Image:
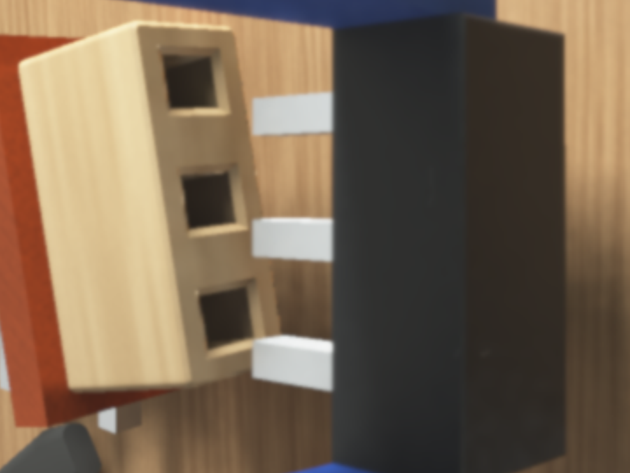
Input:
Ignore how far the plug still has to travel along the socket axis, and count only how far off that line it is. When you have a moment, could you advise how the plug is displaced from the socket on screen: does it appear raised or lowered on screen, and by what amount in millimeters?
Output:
Lowered, 4.7 mm
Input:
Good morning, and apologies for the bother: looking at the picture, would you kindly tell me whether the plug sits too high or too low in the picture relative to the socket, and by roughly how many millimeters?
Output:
Too low, by 4.7 mm
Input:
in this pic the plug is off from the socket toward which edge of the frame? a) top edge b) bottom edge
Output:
b
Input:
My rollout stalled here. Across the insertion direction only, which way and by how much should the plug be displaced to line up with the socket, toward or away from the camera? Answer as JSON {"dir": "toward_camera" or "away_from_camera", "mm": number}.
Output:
{"dir": "toward_camera", "mm": 2.5}
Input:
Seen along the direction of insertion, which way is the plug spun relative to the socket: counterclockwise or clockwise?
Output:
It's spun clockwise.
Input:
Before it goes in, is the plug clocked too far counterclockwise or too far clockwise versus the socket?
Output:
clockwise
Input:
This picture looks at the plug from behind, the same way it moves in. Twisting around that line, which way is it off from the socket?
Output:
Clockwise.
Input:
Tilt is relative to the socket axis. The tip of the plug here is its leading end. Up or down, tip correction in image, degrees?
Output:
Down 7°
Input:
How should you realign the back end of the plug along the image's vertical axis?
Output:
Tilt it up
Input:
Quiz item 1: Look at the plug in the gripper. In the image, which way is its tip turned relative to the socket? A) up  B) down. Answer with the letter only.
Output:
A
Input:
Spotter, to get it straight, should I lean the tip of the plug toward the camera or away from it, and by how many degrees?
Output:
Toward the camera, 4°
